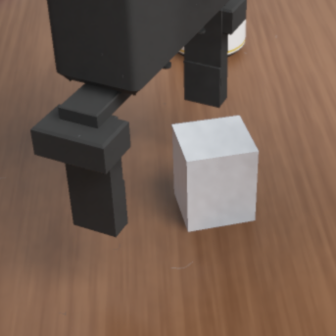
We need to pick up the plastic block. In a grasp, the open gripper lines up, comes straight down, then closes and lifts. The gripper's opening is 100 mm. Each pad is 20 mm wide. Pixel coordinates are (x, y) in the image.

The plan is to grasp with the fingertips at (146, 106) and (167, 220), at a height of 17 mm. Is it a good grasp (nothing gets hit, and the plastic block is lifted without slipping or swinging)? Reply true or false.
false
